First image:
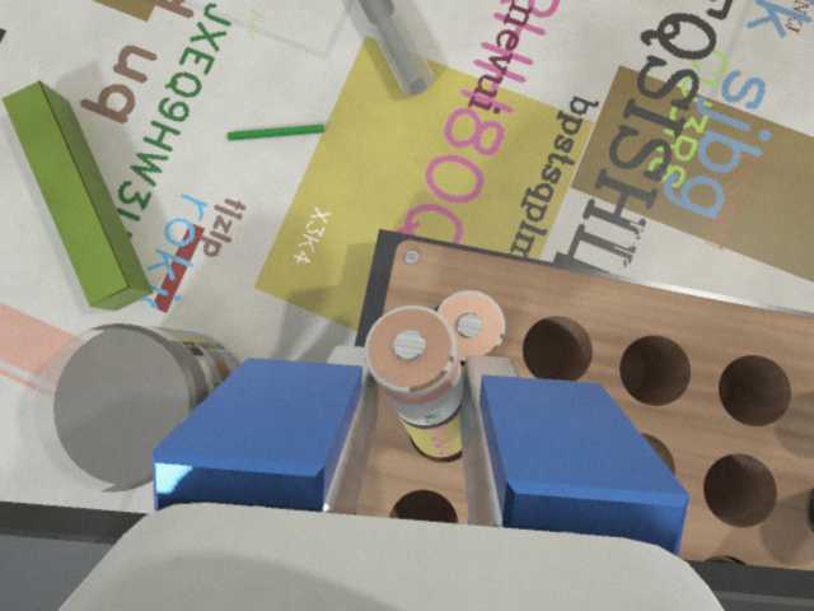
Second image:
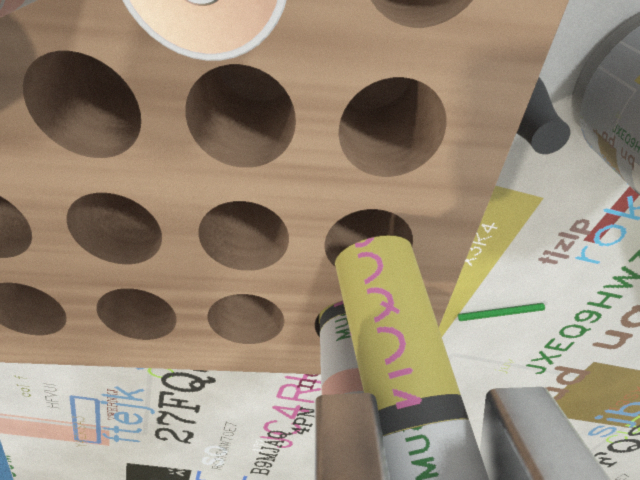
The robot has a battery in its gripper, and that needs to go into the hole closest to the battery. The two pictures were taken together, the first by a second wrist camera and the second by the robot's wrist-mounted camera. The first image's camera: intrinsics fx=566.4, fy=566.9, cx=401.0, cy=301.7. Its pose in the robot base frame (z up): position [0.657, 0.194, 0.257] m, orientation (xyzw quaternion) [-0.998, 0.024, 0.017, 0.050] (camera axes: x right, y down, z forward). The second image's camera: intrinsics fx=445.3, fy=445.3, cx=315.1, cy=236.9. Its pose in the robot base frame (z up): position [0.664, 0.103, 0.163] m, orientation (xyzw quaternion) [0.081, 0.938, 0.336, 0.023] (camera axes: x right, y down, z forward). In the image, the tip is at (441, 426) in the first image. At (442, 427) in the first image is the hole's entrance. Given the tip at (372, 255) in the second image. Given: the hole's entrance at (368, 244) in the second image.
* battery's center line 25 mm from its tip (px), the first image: (431, 403)
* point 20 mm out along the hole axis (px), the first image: (445, 436)
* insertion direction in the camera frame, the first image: [0.04, 0.10, 0.99]
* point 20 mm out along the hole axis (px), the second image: (378, 307)
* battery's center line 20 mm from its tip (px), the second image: (395, 336)
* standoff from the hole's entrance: 3.2 mm
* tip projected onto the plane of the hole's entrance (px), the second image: (371, 246)
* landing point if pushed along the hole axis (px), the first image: (440, 425)
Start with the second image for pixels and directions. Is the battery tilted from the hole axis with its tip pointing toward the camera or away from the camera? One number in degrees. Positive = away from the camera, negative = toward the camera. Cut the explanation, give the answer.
-21
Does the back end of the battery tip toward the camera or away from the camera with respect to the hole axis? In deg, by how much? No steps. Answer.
21 deg away
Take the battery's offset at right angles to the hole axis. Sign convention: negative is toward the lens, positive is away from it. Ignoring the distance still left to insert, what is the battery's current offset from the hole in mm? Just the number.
0.7
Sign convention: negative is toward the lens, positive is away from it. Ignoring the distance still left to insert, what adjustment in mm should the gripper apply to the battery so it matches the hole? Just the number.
-0.7
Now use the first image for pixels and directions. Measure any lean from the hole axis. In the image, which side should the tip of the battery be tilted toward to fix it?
Left
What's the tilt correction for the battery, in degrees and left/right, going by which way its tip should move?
7° left
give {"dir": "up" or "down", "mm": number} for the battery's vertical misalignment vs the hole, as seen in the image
{"dir": "up", "mm": 0.6}
